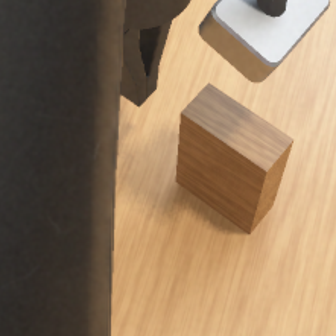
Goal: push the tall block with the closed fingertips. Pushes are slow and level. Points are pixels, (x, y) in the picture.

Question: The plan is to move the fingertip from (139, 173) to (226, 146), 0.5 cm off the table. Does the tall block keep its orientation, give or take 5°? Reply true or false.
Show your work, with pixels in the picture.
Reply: In the picture, it goes mostly right.
The center of mass is at (229, 162). Projected to the push's height, it's at (224, 190).
The push's line passes above the center of mass.
Pushing right, above the center of mass, turns it clockwise.
Answer: false
